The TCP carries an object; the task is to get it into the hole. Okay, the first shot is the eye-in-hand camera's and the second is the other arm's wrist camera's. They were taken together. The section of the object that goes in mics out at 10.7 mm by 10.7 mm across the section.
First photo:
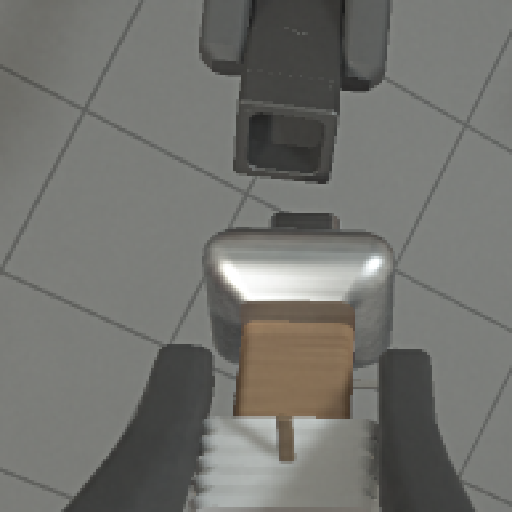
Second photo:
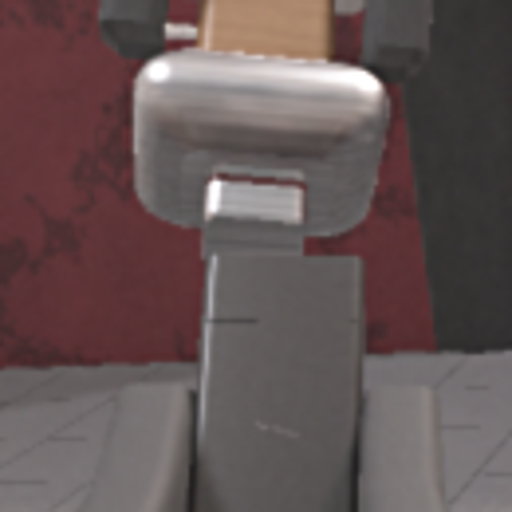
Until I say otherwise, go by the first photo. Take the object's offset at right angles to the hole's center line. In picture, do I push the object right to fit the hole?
No

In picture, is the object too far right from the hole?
Yes

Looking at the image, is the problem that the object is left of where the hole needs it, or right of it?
It's right of it.

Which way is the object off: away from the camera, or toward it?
away

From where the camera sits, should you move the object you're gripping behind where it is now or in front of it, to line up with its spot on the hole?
In front

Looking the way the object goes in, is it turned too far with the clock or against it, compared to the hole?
Against it

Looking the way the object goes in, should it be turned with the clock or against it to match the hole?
With it

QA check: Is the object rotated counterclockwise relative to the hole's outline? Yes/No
Yes
